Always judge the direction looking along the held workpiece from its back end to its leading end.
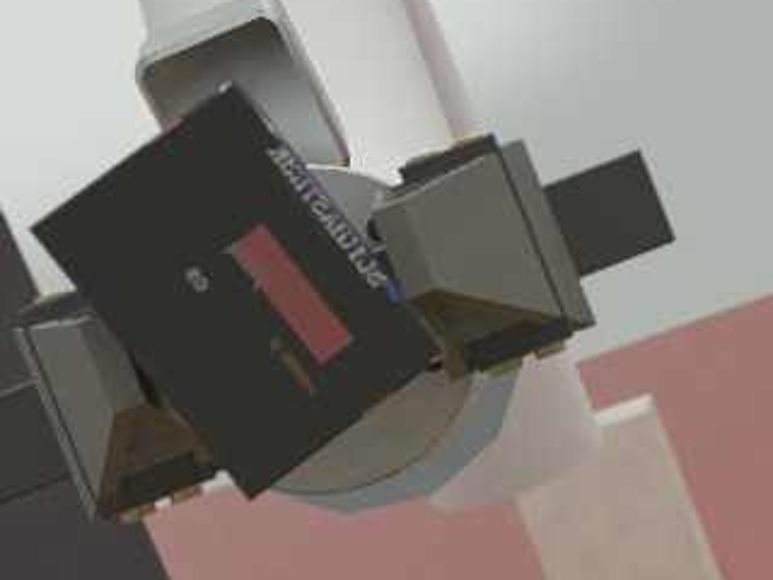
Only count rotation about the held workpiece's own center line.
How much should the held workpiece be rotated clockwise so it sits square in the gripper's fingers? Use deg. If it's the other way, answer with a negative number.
-16

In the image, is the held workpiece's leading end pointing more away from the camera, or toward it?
toward
